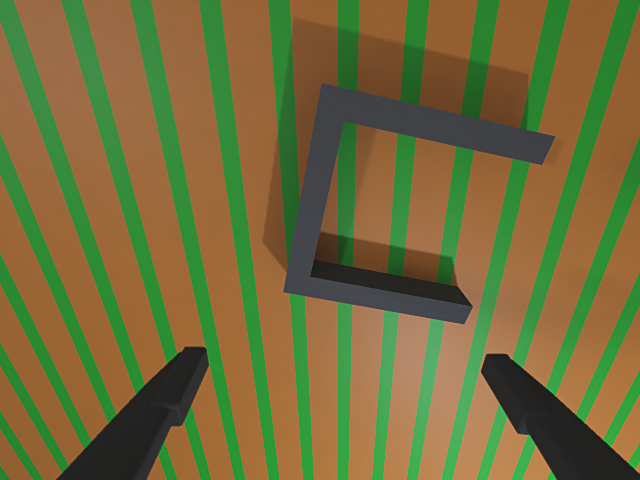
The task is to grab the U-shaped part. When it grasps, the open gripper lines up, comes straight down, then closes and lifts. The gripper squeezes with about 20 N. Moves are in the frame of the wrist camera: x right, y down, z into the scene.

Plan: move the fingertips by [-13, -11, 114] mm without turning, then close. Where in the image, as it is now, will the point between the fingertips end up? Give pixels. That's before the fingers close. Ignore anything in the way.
[314, 283]

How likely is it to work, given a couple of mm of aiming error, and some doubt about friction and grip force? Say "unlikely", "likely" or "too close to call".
unlikely

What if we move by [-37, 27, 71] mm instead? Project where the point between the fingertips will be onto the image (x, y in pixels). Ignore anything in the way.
[273, 357]

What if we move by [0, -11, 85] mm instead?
[334, 290]

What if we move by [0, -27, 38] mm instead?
[337, 274]

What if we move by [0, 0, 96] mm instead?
[333, 304]

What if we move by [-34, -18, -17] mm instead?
[240, 321]

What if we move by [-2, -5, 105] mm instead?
[330, 294]

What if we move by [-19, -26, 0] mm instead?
[294, 288]

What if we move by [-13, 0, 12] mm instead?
[311, 347]
